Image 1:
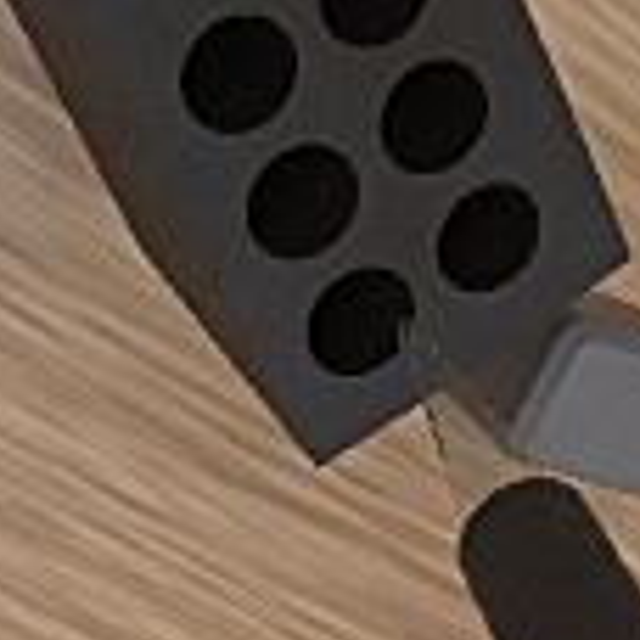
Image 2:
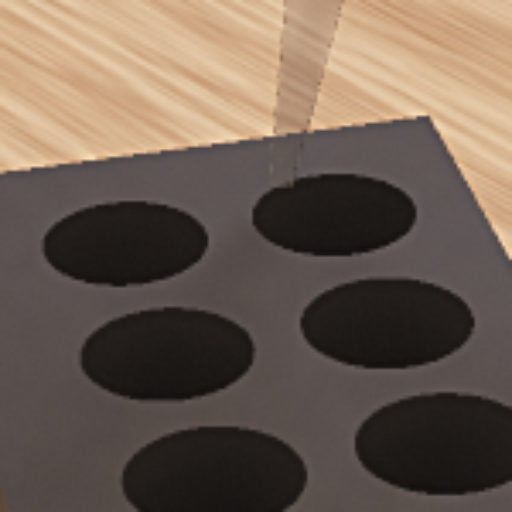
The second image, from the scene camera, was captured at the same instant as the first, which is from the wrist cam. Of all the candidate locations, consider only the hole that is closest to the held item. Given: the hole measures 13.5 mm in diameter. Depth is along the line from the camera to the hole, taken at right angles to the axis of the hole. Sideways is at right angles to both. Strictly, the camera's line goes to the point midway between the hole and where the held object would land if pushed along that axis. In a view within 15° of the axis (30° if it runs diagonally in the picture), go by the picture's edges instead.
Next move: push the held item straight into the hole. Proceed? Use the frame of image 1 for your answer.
Not yet. Tilt the held item's rear end 7° toward the top of the picture and 8° further from the camera, pivoting on its tip. Shift the held item 3.1 mm toward the bottom of the picture and 3.3 mm nearer to the camera. Then push it straight in.
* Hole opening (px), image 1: (361, 322)
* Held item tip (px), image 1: (405, 326)
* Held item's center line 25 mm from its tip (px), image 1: (458, 419)
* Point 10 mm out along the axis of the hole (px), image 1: (395, 355)
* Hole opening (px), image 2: (334, 214)
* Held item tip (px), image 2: (280, 181)
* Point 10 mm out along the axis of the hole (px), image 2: (332, 102)
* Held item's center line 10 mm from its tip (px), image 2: (300, 72)
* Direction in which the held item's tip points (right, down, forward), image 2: [-0.15, 0.72, 0.68]
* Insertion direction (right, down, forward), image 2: [0.03, 0.76, 0.65]
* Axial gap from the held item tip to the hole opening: 2.4 mm
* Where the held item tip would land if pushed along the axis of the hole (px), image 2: (281, 207)
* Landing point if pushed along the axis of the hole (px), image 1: (397, 318)
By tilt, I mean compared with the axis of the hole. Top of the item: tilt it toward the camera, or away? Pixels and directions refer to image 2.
Away
